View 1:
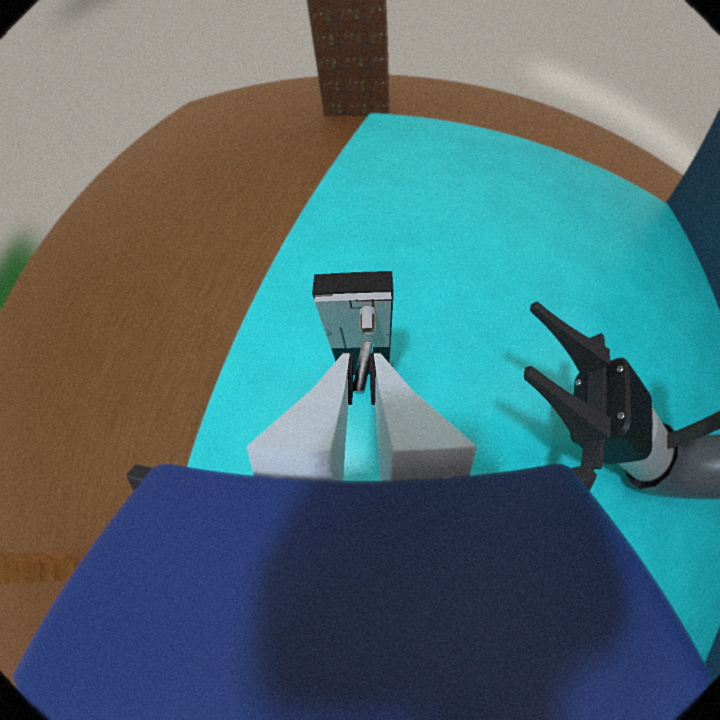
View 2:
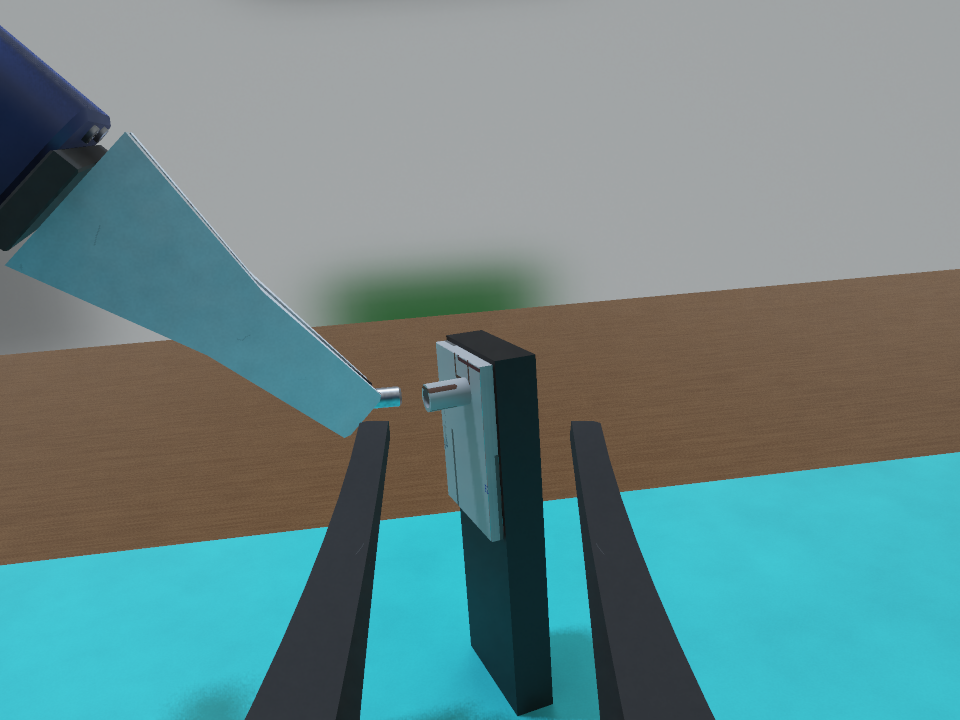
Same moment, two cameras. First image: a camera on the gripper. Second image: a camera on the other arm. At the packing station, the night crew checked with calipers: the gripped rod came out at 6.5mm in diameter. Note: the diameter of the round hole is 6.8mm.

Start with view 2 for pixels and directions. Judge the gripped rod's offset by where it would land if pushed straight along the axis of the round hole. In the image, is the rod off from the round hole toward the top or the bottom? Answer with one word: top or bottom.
top

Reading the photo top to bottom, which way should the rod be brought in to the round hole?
Toward the bottom

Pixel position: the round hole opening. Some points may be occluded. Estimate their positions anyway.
(426, 398)

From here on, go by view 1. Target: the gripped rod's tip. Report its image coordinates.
(367, 343)

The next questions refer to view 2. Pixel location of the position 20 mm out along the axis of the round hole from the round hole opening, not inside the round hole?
(367, 408)

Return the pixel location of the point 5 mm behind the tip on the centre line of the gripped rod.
(385, 397)

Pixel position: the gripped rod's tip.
(401, 395)

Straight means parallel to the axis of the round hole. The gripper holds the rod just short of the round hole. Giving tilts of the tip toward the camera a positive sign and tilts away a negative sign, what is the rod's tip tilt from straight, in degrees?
+10°

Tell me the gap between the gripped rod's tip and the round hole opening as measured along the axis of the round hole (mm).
8.5 mm

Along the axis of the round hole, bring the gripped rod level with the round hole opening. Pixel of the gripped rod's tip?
(425, 391)

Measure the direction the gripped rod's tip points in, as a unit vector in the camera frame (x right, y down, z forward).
[0.98, -0.08, 0.18]

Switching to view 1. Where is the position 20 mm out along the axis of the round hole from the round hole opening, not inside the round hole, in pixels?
(368, 363)

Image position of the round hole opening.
(367, 331)

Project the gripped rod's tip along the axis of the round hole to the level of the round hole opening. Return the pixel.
(367, 329)

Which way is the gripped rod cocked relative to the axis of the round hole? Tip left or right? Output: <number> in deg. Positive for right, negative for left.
11

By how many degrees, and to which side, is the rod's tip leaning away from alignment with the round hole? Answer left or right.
11 degrees, right
